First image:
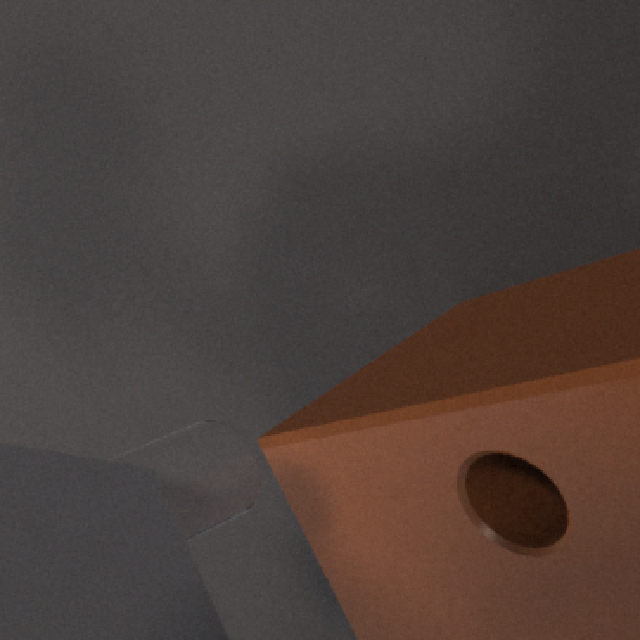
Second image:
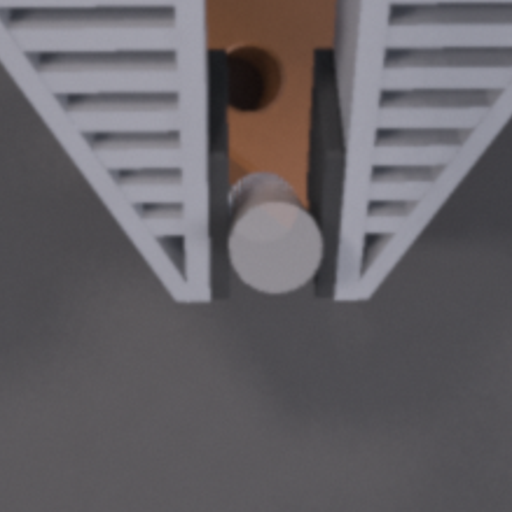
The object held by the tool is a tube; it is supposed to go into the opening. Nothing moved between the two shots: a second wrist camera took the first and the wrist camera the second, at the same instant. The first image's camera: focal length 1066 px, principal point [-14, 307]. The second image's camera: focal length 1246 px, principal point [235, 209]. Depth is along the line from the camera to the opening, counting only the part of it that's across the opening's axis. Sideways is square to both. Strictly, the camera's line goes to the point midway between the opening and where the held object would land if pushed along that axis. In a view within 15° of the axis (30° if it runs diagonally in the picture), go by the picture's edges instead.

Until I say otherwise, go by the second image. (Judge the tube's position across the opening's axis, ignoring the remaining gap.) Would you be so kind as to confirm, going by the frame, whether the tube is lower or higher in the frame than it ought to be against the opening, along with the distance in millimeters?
Lower, 19 mm
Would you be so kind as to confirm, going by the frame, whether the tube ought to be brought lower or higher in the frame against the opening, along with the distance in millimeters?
Higher, 19 mm
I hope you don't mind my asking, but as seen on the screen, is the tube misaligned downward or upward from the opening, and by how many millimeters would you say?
Downward, 19 mm
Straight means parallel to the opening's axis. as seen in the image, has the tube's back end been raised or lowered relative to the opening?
it's been lowered.
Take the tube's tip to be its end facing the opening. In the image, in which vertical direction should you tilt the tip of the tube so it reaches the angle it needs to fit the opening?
Down
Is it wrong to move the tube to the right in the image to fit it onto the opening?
No
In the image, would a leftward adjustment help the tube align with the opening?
No
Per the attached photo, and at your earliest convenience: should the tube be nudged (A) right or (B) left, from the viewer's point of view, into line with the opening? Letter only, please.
A
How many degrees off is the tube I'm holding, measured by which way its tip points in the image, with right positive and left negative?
7°
